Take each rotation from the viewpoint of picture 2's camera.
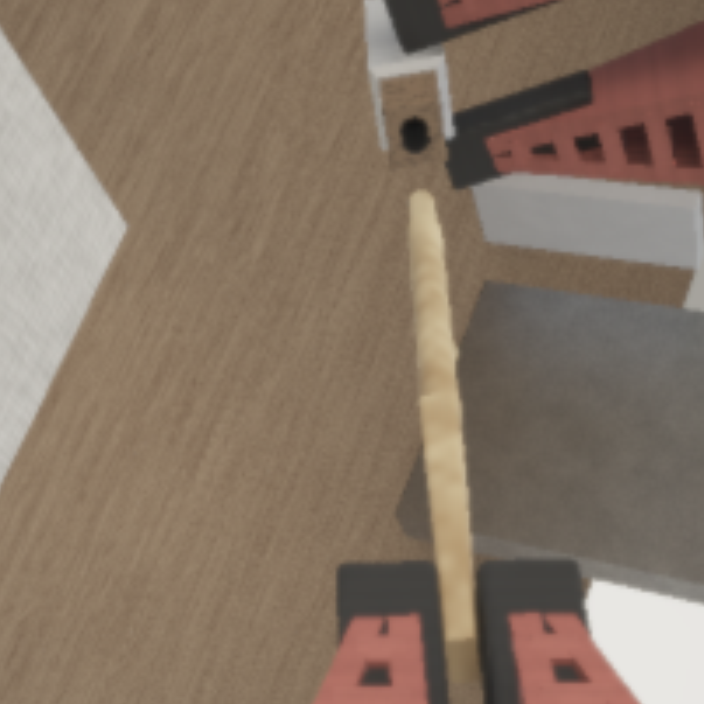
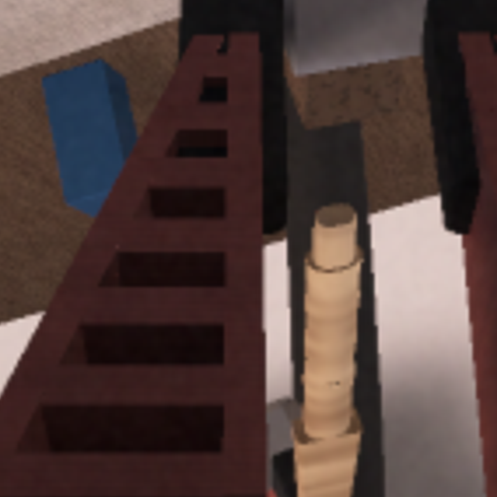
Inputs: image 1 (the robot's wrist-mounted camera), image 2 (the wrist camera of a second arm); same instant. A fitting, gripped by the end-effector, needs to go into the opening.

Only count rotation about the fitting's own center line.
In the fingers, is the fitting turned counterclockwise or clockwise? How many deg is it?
9° clockwise
